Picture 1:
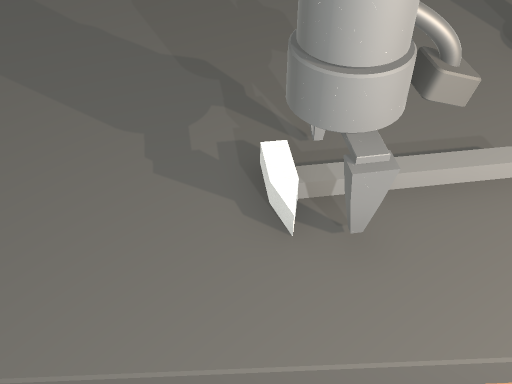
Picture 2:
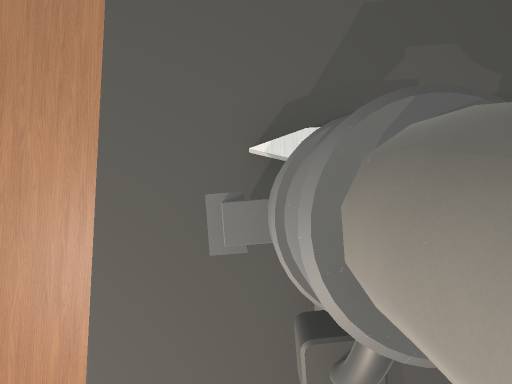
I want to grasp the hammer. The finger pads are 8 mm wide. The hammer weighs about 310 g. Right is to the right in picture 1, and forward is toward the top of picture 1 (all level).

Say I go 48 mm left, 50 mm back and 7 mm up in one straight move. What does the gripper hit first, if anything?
The hammer
